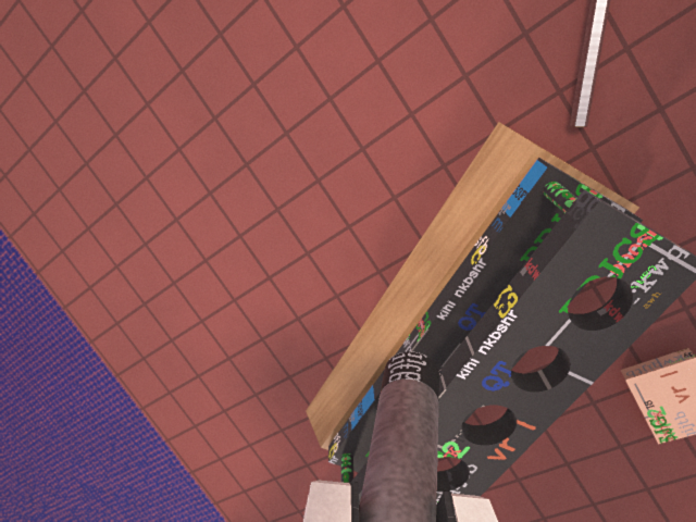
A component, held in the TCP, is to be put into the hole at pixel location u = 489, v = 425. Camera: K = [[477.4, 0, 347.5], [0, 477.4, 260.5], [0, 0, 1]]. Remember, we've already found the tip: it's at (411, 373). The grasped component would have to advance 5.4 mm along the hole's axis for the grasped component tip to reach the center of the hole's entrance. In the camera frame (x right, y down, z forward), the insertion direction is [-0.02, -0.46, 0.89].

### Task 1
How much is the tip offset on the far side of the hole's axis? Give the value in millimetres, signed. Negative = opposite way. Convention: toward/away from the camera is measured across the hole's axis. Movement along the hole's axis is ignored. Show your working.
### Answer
Tip at (411, 373), hole at (489, 425)
Gap along the axis ≈ 5.4 mm
Pushed straight in, it lands at (408, 359)
Its miss has a component of 83.8 px toward the camera
Scale that way ≈ 2.62 px/mm
Offset = 83.8 / 2.62 = 32.0 mm
Final answer: -32.0
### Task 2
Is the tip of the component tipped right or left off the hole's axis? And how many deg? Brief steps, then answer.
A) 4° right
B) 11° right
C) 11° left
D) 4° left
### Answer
Tip at (411, 373)
30 mm back along its center line: (402, 466)
If it were straight, that would be at (432, 471)
The difference has a component of 27.2 px left
At about 4.83 px/mm, that's 27.2 / 4.83 = 5.6 mm
Its tail end leans asin(5.6 / 30) = 11° that way, so its tip points right
Final answer: B
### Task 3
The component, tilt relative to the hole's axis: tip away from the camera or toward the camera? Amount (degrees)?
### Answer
5° away
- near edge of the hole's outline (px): (483, 406)
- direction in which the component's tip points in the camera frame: [0.18, -0.43, 0.88]
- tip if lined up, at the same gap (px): (494, 440)
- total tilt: 12°
